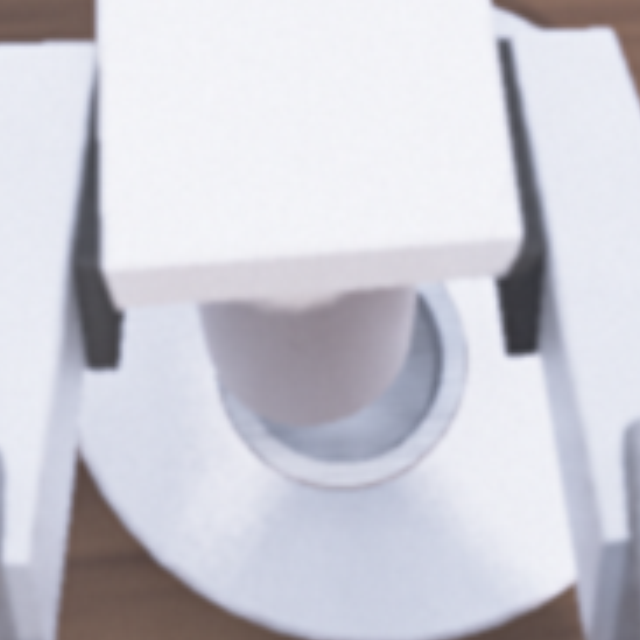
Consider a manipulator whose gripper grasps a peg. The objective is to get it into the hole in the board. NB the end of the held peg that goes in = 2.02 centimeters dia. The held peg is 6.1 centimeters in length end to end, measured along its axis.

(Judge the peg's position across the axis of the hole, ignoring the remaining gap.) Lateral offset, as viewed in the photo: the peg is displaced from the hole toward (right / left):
Left
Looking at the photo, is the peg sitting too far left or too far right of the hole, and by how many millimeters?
Too far left, 3.9 mm
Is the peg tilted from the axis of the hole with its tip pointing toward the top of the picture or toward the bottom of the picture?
down
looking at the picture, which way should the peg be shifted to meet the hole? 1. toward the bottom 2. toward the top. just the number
1
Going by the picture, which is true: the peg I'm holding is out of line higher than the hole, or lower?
higher
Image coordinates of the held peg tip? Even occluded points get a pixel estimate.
[307, 325]
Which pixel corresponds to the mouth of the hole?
[341, 357]
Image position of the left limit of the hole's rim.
[238, 357]
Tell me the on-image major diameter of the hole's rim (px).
210
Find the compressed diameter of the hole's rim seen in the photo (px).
204
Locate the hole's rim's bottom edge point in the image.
[341, 464]
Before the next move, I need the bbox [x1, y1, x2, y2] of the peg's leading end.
[217, 240, 397, 415]
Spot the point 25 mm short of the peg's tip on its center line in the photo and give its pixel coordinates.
[304, 241]
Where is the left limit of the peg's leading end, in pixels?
[217, 326]
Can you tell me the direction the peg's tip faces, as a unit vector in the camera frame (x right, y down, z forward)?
[-0.02, 0.46, 0.89]
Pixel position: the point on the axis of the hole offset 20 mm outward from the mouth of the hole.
[347, 344]
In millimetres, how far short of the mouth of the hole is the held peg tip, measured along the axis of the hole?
Hard to tell from nearly end-on: about 13 to 33 mm. A side view would help.
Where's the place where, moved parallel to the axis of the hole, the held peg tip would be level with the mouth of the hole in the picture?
[305, 339]
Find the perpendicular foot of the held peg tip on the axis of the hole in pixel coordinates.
[347, 345]
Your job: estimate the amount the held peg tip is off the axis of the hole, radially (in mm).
4.4
